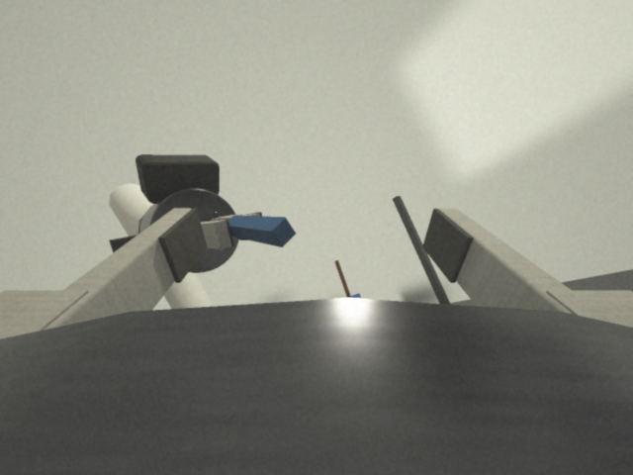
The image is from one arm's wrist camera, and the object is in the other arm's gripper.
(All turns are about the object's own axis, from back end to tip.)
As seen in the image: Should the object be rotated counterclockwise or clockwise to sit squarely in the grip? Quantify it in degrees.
28 degrees clockwise

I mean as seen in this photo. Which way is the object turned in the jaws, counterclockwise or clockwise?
Counterclockwise

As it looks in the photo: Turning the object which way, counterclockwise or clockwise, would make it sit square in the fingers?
Clockwise
